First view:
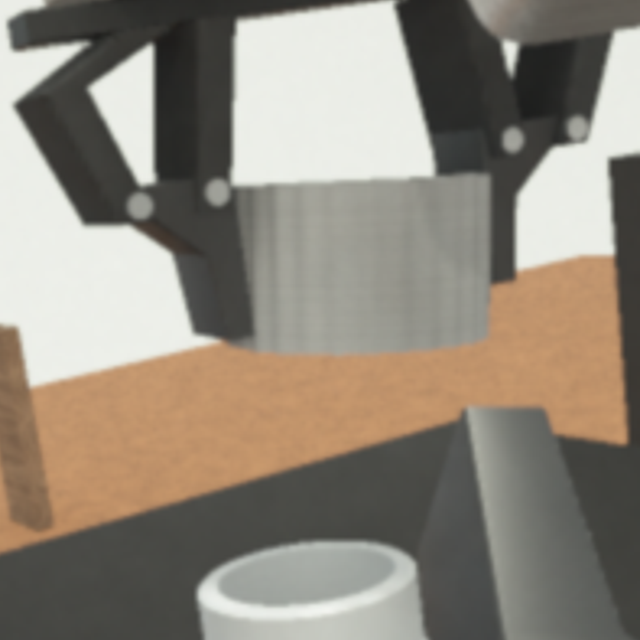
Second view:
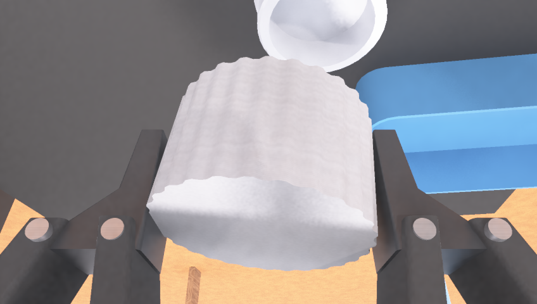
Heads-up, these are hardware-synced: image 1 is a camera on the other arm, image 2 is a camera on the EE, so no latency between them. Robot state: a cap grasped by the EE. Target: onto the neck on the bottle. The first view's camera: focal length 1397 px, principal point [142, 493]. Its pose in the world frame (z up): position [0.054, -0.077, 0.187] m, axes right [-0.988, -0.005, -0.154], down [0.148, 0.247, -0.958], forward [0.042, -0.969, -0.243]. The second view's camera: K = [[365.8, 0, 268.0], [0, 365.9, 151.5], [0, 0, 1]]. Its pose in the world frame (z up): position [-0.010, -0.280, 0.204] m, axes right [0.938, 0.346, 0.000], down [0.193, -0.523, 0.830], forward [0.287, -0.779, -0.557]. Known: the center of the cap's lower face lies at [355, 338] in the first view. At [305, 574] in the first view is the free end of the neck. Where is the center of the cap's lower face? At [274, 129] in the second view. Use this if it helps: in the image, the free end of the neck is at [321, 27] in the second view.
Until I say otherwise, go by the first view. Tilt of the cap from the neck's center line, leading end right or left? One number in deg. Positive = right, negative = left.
-6.2
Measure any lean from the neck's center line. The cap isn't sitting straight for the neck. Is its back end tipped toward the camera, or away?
Away
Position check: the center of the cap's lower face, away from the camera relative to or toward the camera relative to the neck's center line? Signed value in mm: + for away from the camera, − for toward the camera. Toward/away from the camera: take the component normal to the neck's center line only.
6
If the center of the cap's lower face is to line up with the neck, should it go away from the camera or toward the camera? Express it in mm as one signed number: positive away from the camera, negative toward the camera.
-6
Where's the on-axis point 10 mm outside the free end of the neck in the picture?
[299, 528]
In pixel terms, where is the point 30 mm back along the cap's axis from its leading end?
[354, 183]
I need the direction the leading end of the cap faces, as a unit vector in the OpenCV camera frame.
[0.04, 0.97, 0.22]
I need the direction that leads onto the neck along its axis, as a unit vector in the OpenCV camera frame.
[0.15, 0.96, 0.24]
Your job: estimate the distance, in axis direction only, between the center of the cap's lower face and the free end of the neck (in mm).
46 mm
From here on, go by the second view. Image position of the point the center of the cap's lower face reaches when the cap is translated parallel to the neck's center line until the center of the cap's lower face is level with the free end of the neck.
[273, 24]
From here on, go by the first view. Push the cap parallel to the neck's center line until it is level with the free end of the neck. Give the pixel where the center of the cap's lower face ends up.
[381, 556]
